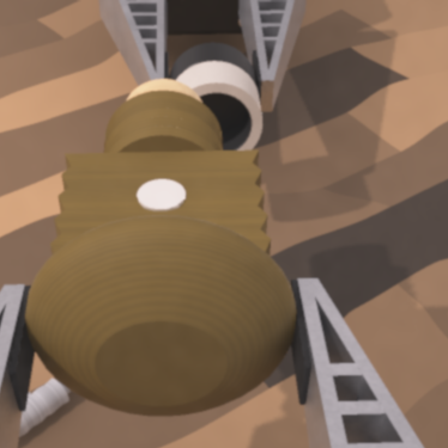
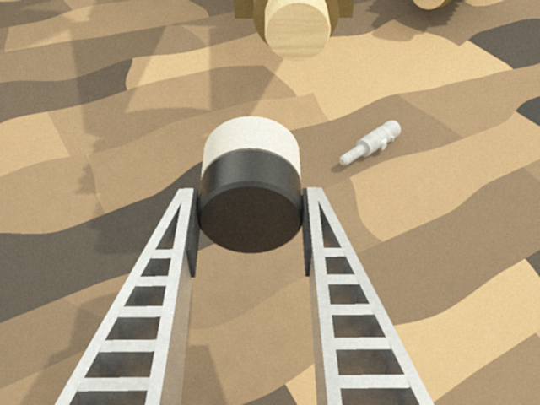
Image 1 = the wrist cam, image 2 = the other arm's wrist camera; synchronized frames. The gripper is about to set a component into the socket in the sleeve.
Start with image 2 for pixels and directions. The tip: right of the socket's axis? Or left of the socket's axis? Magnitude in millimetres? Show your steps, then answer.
Tip at (297, 33), socket at (251, 154)
Gap along the axis ≈ 28.8 mm
Pushed straight in, it lands at (302, 91)
Its miss has a component of 52.5 px right
Scale that way ≈ 3.83 px/mm
Offset = 52.5 / 3.83 = 13.7 mm
Answer: Right, 13.7 mm
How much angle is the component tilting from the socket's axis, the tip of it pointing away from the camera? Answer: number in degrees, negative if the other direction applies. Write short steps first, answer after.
Tip at (297, 33)
10 mm back along its center line: (296, 17)
If it were straight, that would be at (296, 16)
The difference has a component of 1.4 px away from the camera
At about 3.15 px/mm, that's 1.4 / 3.15 = 0.4 mm
Its rear end leans asin(0.4 / 10) = 2° that way, so its tip points toward the camera
Answer: -2
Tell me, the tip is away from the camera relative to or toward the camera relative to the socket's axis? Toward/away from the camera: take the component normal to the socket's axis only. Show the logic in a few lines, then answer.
Image 2: tip at (297, 33), socket at (251, 154)
Image 1: tip at (164, 113), socket at (215, 125)
Let g be the gap along the axis, d the offset away from image 2's camera, and s the offset to the right in image 2
s ≈ 13.7 mm
In image 2 it looks 34.8 mm out along the axis: 0.65 g - 0.76 d + 0.05 s = 34.8
In image 1 it looks -3.8 mm out along the axis: 0.51 g + 0.86 d - 0.09 s = -3.8
Solving: g = 28.9 mm, d = -20.1 mm
Answer: Toward
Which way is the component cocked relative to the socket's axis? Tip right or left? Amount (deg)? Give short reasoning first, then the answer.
Tip at (297, 33)
10 mm back along its center line: (296, 17)
If it were straight, that would be at (296, 16)
The difference has a component of 0.0 px right
At about 3.37 px/mm, that's 0.0 / 3.37 = 0.0 mm
Its rear end leans asin(0.0 / 10) = 0° that way
Answer: 0 deg
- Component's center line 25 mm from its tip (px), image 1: (163, 178)
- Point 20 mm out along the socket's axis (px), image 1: (218, 166)
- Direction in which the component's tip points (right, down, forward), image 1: [-0.03, -0.70, 0.71]
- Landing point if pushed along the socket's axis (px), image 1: (164, 56)
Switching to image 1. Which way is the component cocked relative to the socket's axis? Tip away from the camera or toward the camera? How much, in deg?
Toward, 3 deg
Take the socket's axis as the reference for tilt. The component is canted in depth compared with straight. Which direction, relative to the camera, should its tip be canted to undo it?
Away from the camera
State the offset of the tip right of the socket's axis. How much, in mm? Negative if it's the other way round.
-12.7
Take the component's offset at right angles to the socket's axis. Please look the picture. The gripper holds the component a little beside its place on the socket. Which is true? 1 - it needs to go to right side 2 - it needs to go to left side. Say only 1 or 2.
1
